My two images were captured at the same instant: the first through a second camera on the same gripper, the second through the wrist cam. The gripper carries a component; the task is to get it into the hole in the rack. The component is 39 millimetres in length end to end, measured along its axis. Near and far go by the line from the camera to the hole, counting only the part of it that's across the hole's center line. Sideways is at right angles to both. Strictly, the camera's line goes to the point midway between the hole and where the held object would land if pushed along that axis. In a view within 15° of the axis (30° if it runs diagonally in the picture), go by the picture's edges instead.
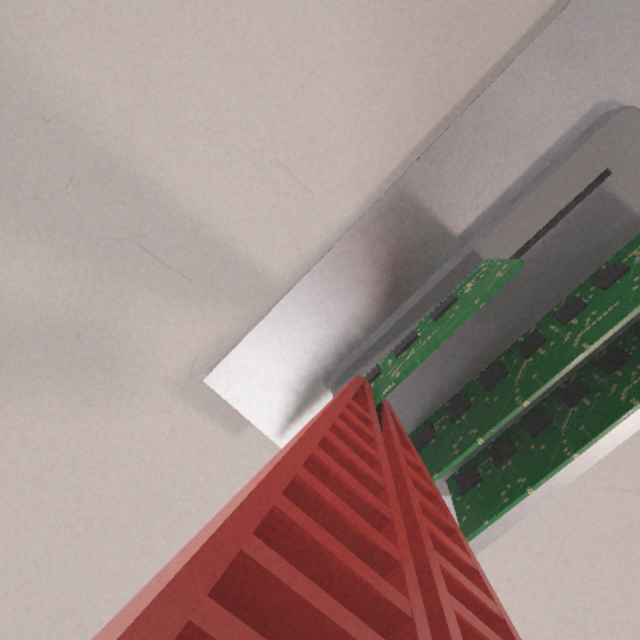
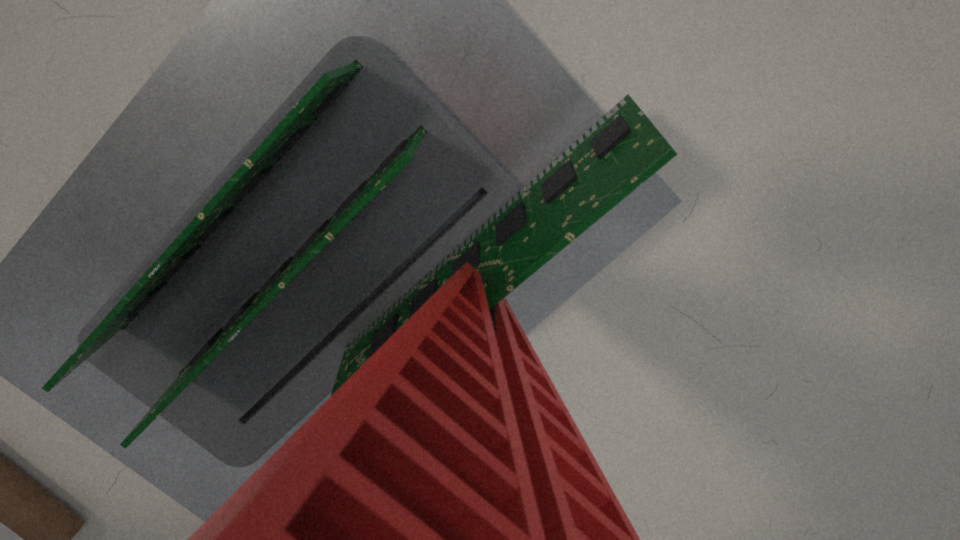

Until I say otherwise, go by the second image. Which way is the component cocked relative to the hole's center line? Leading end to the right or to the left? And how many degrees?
left, 2°
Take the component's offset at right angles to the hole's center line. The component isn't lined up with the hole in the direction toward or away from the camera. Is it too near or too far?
Too near
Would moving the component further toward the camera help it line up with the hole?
No
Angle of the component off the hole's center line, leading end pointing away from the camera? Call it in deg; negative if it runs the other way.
-7
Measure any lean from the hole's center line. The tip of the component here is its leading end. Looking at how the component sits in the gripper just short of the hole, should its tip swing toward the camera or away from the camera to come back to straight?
Its tip should swing 7° away from the camera.
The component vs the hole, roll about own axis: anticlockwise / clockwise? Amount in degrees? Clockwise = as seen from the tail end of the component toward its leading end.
0°
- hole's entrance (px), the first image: [476, 293]
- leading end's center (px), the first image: [367, 375]
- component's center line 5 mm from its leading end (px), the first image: [367, 379]
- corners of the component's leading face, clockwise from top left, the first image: [262, 473], [477, 265], [481, 269], [266, 476]
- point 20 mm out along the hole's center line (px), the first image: [491, 308]
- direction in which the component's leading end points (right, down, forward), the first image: [0.00, -0.22, 0.98]
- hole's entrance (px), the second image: [354, 314]
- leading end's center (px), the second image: [475, 234]
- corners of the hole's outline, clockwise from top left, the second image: [242, 416], [476, 193], [481, 198], [248, 420]
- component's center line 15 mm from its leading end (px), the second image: [474, 262]
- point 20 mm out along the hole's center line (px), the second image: [339, 349]
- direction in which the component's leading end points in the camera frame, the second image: [0.00, -0.48, 0.88]
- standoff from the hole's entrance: 4.4 mm
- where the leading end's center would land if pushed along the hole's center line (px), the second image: [475, 229]
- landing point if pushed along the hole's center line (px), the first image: [367, 371]
